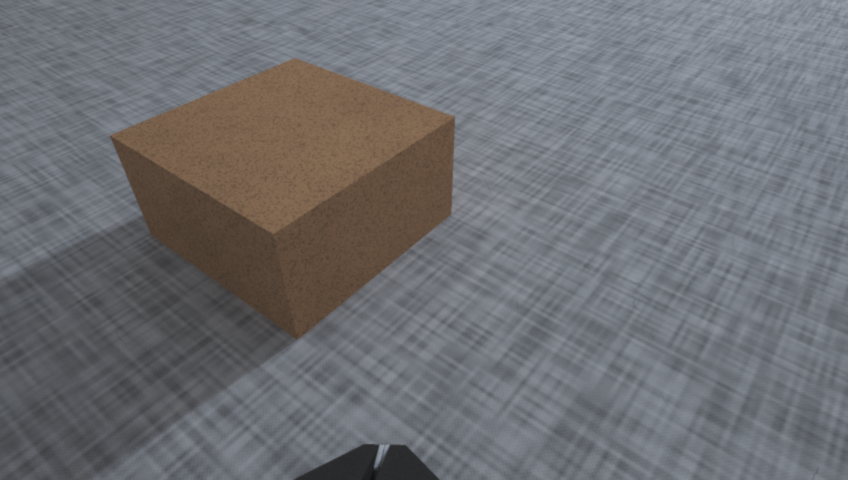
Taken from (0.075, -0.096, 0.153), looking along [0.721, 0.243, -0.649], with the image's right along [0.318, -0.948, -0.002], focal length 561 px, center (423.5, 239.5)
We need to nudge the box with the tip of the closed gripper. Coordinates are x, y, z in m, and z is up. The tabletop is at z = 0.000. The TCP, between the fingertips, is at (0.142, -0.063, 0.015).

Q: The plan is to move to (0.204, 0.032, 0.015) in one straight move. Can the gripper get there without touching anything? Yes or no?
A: No

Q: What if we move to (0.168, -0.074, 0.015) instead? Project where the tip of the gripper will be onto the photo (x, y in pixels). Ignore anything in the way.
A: (455, 389)

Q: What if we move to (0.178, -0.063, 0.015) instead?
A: (427, 353)
